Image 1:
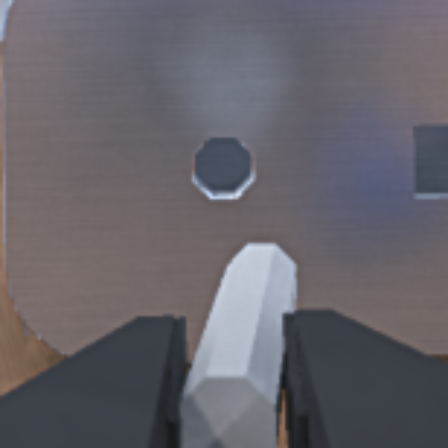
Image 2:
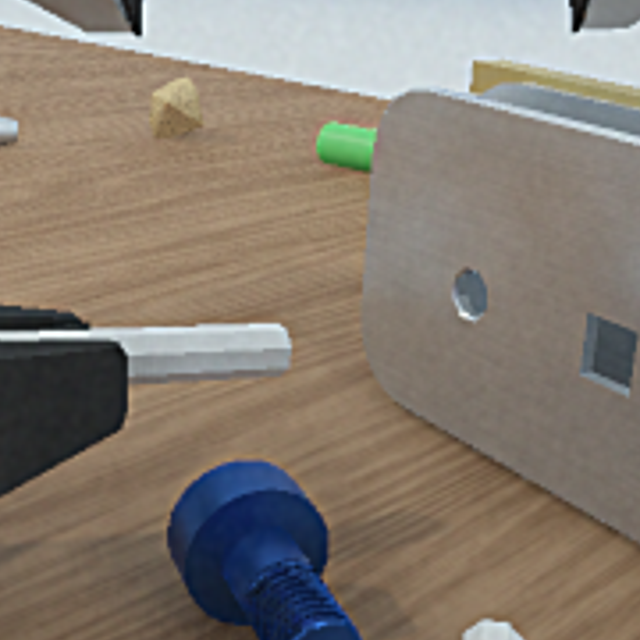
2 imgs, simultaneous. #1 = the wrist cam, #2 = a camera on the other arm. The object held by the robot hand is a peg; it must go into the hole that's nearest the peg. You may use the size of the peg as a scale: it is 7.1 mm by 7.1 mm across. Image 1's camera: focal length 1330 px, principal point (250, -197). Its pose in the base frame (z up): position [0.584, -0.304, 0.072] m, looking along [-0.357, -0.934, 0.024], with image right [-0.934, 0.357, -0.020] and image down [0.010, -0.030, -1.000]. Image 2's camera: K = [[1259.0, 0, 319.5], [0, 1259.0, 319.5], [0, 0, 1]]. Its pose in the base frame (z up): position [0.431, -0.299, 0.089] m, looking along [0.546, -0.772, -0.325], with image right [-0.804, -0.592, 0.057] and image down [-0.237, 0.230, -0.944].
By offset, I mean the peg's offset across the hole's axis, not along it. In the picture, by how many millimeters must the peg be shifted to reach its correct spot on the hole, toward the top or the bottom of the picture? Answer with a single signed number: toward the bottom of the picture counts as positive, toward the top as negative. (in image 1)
-2.0 mm
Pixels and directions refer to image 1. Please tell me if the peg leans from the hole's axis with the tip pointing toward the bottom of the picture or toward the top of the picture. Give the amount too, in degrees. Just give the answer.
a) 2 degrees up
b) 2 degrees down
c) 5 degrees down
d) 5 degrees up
c
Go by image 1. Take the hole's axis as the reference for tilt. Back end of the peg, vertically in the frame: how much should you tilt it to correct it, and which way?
5°, down
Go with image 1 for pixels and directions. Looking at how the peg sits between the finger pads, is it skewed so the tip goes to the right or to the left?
right
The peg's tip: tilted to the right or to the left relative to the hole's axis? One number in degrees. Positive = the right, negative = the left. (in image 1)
5
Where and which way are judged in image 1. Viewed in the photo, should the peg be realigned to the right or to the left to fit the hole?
Left
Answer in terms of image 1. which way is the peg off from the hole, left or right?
right
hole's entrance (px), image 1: (223, 167)
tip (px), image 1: (262, 280)
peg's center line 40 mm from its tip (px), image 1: (230, 411)
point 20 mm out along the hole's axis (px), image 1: (223, 209)
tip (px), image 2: (278, 350)
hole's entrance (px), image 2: (470, 294)
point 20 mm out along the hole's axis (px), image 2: (371, 310)
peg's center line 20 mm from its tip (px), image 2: (149, 355)
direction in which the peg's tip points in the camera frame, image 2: [0.87, -0.03, 0.50]
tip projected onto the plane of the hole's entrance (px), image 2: (484, 313)
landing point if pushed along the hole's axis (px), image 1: (252, 182)
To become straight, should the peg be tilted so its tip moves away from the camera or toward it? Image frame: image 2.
It should be tilted so its tip moves away from the camera.
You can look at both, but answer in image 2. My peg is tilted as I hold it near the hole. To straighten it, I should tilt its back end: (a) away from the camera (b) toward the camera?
b
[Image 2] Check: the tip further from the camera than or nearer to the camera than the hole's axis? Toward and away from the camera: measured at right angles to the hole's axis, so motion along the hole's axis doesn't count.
nearer
